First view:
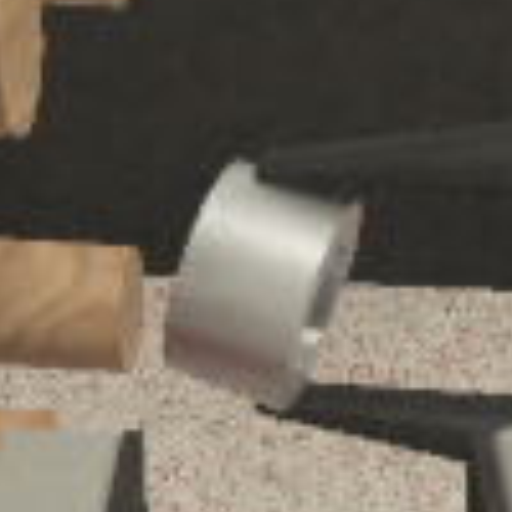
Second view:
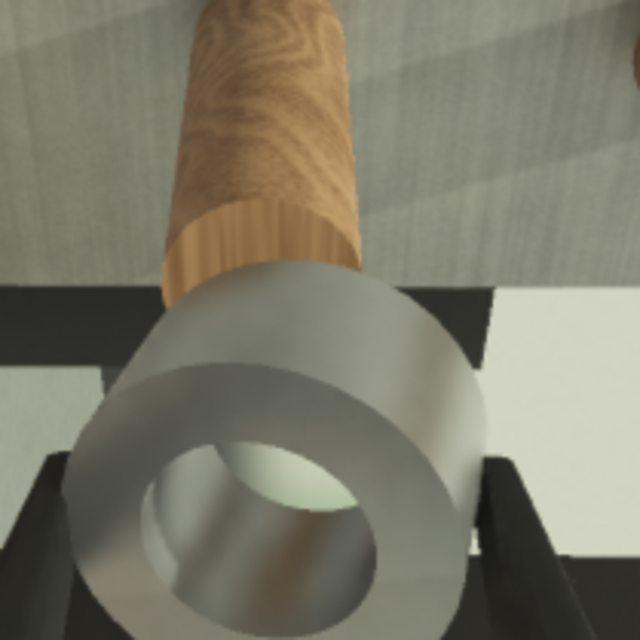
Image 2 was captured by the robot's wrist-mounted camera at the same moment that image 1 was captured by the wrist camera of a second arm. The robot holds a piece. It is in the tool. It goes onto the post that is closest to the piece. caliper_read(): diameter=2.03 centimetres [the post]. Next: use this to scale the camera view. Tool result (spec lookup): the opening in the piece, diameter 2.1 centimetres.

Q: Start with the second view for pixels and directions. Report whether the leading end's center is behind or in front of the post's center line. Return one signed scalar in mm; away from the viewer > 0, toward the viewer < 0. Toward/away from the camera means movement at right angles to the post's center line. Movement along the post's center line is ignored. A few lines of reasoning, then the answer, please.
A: The second view: leading end at (306, 424), post at (261, 286)
The first view: leading end at (204, 265), post at (132, 310)
Let g be the gap along the axis, d the offset away from the second view's camera, and s the offset to the right in the second view
s ≈ 4.5 mm
In the second view it looks 13.6 mm out along the axis: 0.58 g + 0.81 d - 0.03 s = 13.6
In the first view it looks 11.4 mm out along the axis: 0.98 g + 0.17 d - 0.08 s = 11.4
Solving: g = 10.3 mm, d = 9.6 mm
=> +9.6

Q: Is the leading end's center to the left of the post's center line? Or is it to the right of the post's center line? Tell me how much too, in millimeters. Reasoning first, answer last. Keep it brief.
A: Leading end at (306, 424), post at (261, 286)
Gap along the axis ≈ 10.3 mm
Pushed straight on, it lands at (305, 359)
Its miss has a component of 43.7 px to the right
Scale that way ≈ 9.68 px/mm
Offset = 43.7 / 9.68 = 4.5 mm
=> 4.5 mm right

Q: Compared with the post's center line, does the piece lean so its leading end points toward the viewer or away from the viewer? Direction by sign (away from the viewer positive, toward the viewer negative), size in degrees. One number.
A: +10

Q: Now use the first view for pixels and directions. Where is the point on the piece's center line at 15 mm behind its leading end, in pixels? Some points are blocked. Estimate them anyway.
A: (290, 296)

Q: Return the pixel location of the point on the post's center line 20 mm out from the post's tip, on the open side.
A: (255, 318)

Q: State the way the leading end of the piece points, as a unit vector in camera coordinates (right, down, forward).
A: [-0.93, -0.35, 0.11]

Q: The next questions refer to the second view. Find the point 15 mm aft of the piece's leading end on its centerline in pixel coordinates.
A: (270, 509)

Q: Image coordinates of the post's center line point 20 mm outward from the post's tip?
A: (257, 417)

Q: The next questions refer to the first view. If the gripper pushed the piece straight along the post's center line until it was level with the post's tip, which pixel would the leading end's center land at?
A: (142, 261)
